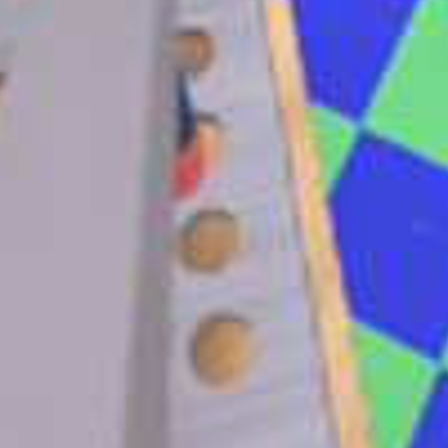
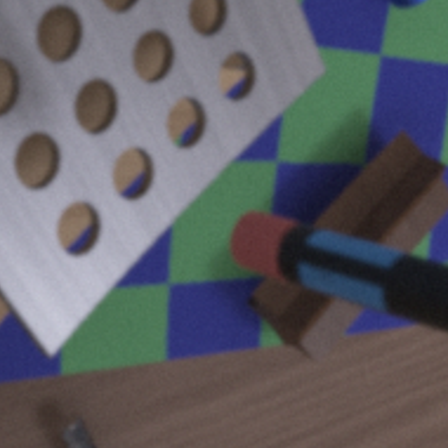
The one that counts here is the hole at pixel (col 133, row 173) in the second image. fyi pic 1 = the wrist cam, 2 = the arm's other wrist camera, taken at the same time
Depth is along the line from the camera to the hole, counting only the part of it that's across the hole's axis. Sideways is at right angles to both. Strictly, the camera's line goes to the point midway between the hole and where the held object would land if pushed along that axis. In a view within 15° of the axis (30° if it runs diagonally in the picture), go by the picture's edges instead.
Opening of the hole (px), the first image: [208, 241]
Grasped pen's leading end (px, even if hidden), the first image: [172, 170]
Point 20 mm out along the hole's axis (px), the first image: [181, 186]
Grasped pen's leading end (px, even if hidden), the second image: [246, 237]
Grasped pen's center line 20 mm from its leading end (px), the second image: [343, 267]
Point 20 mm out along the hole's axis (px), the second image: [197, 189]
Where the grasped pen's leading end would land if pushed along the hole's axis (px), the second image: [118, 200]
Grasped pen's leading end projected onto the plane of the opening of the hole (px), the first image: [224, 276]
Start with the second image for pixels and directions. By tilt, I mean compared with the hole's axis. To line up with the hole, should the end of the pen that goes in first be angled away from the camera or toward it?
away
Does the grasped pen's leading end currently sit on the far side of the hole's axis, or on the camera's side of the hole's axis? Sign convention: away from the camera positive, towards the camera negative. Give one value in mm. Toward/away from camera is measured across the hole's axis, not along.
-2
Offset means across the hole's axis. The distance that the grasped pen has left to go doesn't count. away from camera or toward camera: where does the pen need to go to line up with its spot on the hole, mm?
away from camera, 2 mm
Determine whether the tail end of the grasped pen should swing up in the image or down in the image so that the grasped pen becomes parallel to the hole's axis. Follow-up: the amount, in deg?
1° up
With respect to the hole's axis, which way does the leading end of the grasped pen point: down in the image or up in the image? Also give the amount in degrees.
1° up
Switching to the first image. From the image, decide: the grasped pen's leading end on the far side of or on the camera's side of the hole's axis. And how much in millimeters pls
5 mm to the camera's side
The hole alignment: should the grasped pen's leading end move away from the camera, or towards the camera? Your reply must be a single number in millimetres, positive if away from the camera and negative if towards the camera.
+5
